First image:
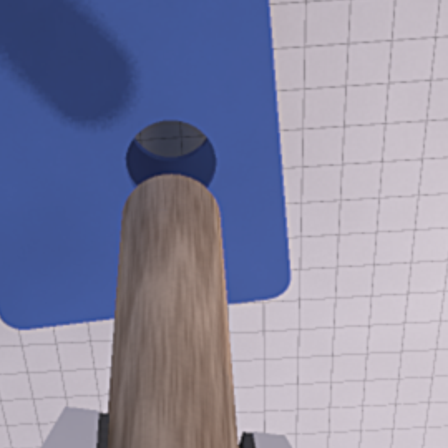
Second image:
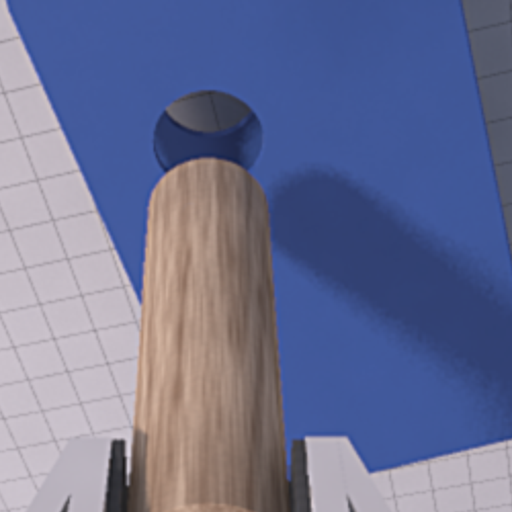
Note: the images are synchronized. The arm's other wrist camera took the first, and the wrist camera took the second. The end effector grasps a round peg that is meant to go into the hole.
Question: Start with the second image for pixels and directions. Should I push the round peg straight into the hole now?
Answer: Yes. It's lined up and straight, so guide it straight in.

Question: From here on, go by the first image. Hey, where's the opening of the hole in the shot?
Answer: (170, 163)

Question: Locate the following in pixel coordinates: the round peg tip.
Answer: (170, 214)

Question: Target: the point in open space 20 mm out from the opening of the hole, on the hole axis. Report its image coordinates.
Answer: (170, 215)

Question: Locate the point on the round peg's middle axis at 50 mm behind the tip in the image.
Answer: (171, 391)

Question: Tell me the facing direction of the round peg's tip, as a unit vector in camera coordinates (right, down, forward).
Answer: [0.00, -0.66, 0.75]

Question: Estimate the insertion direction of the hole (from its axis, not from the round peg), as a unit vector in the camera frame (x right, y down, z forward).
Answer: [0.00, -0.66, 0.75]

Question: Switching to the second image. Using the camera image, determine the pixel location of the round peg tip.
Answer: (208, 206)

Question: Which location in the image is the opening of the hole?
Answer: (208, 142)

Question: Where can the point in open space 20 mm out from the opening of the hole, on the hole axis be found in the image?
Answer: (208, 206)

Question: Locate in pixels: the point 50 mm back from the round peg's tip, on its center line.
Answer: (208, 426)

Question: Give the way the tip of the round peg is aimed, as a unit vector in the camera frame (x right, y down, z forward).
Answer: [0.00, -0.66, 0.75]

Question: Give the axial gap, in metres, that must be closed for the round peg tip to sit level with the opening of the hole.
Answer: 0.0199 m

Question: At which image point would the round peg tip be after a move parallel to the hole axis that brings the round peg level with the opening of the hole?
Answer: (208, 142)

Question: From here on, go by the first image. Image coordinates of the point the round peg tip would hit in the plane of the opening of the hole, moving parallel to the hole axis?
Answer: (170, 163)
